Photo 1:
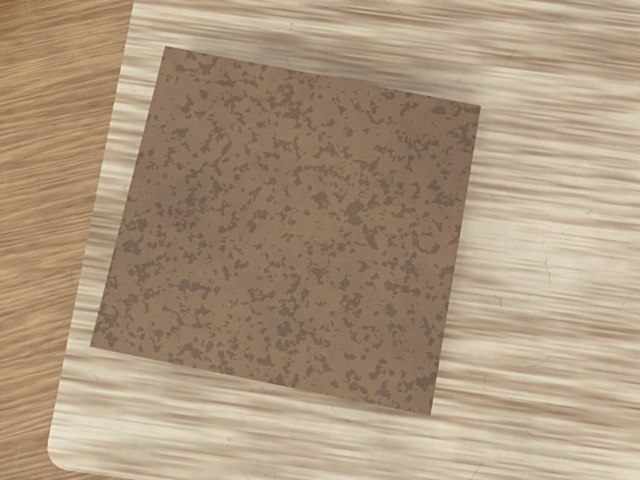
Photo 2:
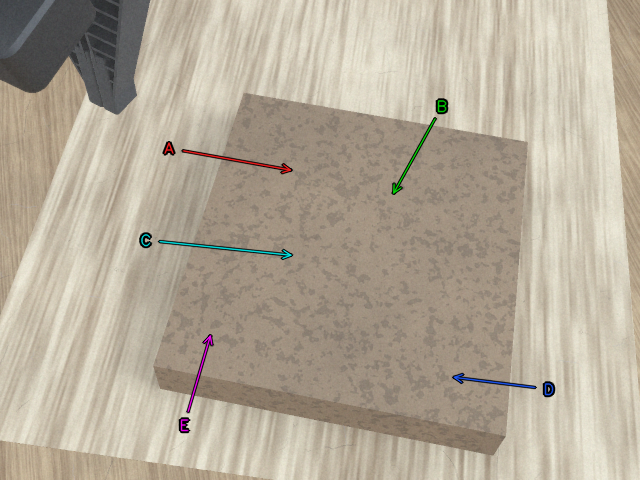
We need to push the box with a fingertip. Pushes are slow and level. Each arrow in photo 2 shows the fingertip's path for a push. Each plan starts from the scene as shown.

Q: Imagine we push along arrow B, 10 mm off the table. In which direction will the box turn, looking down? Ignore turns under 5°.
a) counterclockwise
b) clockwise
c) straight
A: c

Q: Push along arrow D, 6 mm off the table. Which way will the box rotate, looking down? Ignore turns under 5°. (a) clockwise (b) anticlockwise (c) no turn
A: a

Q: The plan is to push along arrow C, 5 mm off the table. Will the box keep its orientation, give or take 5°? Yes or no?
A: Yes
